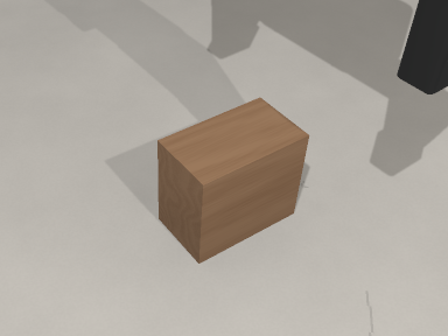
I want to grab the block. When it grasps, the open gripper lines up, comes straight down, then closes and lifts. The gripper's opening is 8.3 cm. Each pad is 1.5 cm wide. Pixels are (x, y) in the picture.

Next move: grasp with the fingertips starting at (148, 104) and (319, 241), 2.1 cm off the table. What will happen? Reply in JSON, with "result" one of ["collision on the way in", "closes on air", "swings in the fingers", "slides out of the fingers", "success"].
{"result": "success"}
